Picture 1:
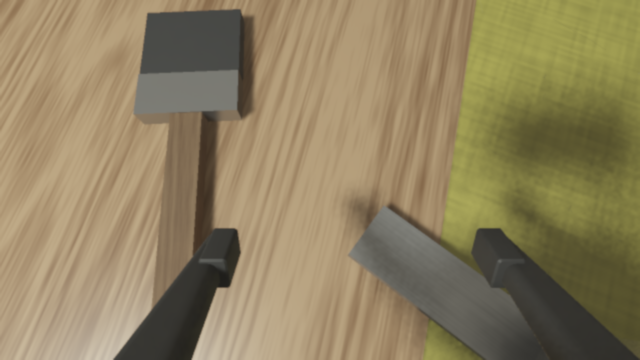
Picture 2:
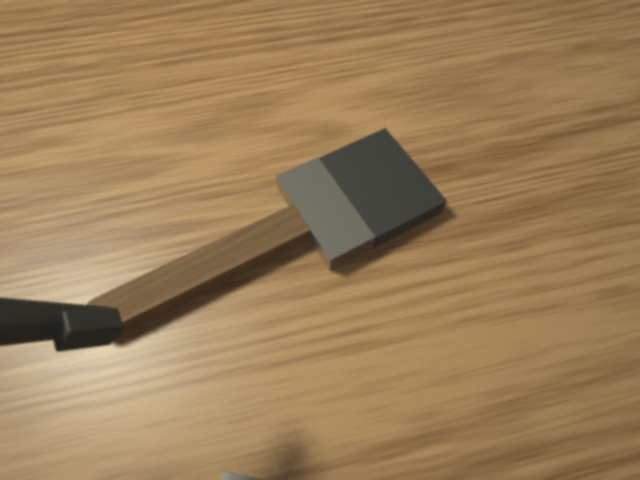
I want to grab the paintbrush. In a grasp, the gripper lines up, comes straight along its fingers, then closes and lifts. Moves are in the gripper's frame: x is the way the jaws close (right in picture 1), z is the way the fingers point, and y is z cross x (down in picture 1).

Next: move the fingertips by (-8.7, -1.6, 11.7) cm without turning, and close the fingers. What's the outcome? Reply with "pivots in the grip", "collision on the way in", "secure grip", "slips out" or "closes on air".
secure grip

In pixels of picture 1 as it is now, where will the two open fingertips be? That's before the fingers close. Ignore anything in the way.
(130, 93) and (251, 93)

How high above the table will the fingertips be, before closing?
1.0 cm

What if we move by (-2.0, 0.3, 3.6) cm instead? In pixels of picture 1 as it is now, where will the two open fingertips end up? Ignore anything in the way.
(210, 190) and (387, 189)
